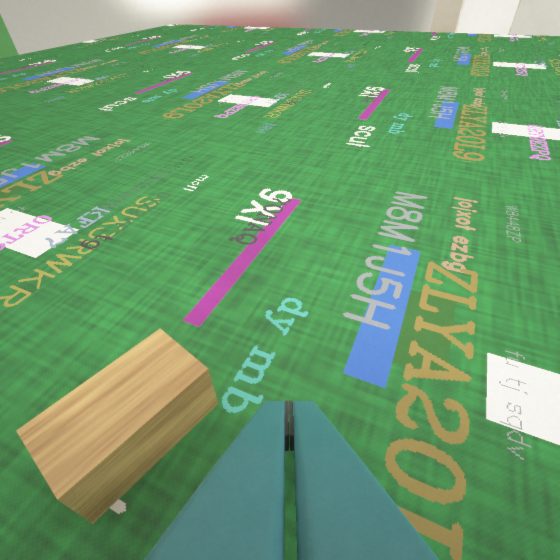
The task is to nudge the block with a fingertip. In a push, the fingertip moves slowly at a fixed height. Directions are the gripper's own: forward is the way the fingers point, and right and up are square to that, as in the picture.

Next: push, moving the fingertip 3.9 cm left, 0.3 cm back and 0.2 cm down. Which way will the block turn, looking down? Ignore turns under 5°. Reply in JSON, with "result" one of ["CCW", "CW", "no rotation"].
{"result": "CCW"}

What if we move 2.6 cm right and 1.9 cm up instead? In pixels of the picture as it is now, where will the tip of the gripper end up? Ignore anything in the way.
(366, 349)

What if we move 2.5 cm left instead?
(216, 407)

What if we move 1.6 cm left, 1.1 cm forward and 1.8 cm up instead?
(244, 346)
